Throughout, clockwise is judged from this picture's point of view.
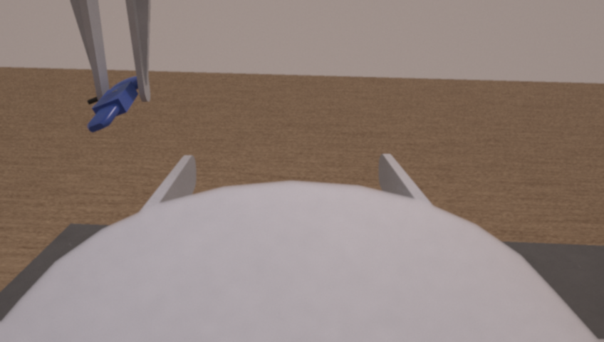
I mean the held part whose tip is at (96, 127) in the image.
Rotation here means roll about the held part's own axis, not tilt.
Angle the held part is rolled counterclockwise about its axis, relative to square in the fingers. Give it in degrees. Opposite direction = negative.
17
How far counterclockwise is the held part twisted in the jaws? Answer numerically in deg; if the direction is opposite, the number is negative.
17
